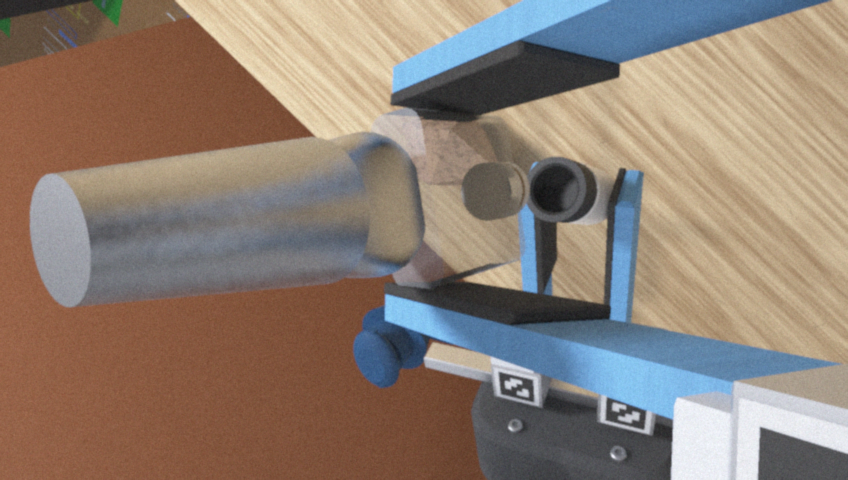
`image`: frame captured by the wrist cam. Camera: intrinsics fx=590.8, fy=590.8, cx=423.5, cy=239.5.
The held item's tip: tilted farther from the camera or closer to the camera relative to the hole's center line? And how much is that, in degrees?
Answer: Closer, 1°
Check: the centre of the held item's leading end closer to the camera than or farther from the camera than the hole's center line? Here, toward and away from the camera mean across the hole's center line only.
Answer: Closer
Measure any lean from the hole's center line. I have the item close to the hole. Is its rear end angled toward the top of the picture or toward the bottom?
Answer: Bottom
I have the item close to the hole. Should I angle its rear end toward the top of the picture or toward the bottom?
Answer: Top
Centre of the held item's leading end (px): [511, 188]
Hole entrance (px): [553, 189]
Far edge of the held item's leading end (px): [493, 185]
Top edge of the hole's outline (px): [558, 165]
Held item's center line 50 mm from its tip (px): [338, 208]
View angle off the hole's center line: 23°
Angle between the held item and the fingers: 66°
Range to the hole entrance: 14.7 cm
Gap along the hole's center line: 26.0 mm
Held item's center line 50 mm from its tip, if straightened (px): [347, 160]
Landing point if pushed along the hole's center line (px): [558, 197]
